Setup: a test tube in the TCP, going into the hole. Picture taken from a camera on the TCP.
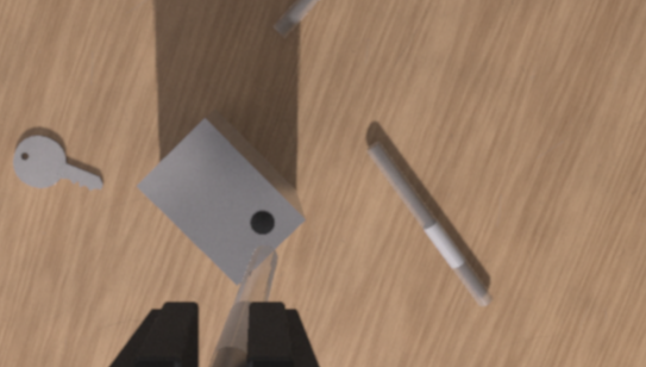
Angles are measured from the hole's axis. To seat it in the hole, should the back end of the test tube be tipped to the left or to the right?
right
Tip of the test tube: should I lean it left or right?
Left.
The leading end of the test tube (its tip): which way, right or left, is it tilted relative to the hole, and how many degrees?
Right, 6°
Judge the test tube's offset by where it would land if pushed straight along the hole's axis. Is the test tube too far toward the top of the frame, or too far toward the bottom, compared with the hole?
Too far toward the top
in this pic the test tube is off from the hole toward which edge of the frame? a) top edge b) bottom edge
a
